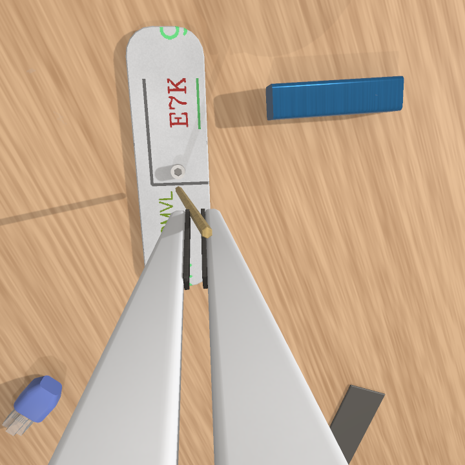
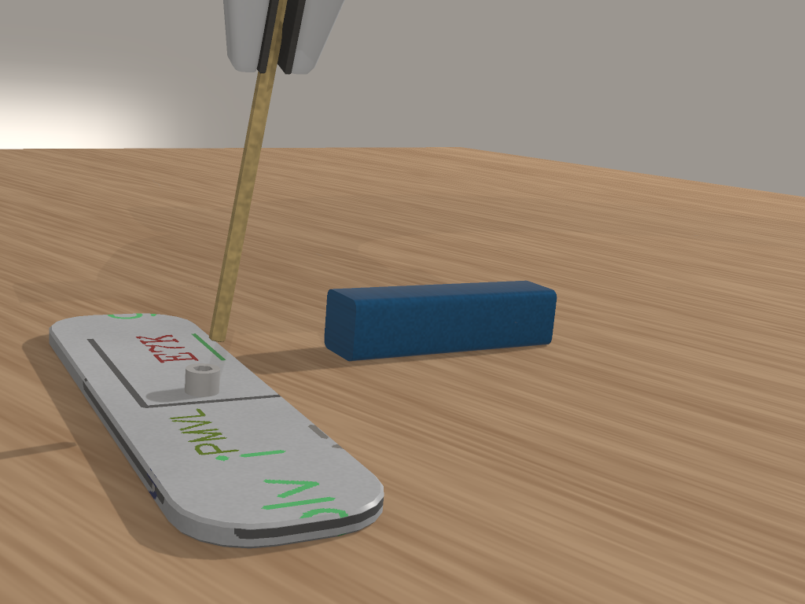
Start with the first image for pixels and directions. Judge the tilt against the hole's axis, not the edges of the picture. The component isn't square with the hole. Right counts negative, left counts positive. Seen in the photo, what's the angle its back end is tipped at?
-8°

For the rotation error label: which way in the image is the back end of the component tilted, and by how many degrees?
Right, 8°

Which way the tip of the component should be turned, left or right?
It should be turned to the right.

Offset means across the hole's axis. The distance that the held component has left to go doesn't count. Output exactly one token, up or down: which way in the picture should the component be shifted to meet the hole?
up

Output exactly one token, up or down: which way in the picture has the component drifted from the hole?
down

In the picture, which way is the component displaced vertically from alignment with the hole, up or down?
Down
